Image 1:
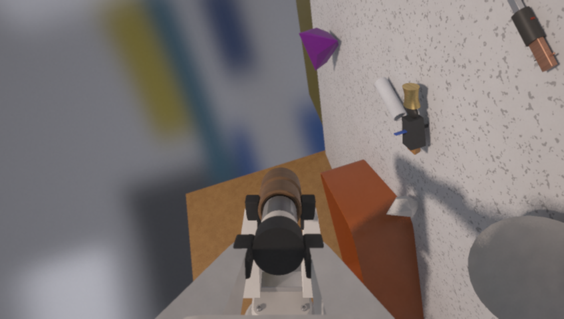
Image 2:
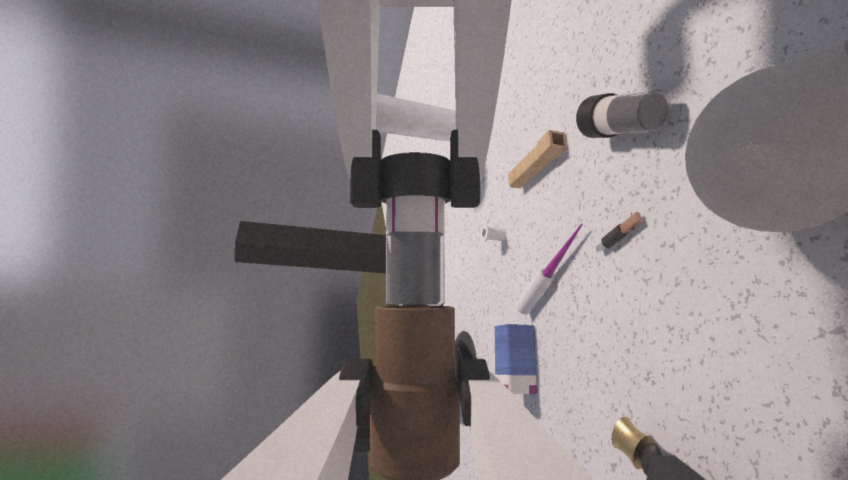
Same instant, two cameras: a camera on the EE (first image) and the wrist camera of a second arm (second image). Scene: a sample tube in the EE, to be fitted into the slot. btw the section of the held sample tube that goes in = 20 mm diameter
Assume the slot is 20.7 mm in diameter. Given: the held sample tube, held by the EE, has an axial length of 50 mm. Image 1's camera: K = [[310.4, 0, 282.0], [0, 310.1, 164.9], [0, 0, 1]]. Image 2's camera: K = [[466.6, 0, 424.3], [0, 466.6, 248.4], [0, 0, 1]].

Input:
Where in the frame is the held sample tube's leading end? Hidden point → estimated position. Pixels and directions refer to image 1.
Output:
[279, 210]

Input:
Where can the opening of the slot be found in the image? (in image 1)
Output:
[279, 210]

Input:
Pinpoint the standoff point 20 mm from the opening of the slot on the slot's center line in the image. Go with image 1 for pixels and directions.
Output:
[279, 224]

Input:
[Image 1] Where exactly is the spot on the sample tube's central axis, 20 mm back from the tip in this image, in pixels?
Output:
[279, 224]

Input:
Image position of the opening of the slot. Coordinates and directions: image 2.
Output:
[415, 306]

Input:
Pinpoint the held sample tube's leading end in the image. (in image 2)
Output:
[415, 306]

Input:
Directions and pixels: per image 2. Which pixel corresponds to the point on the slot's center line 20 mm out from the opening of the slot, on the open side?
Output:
[415, 247]

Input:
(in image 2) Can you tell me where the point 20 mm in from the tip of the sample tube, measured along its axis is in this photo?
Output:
[415, 247]

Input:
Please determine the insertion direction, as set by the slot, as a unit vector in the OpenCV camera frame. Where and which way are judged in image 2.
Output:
[0.00, 1.00, -0.08]

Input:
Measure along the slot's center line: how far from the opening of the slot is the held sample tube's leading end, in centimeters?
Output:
0.01 cm

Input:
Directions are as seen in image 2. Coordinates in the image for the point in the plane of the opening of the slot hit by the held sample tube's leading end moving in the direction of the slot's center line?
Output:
[415, 306]

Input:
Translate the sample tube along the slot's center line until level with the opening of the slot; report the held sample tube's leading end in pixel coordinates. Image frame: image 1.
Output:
[279, 210]

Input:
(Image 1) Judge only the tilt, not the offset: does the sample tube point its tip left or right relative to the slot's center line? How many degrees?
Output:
0.0°
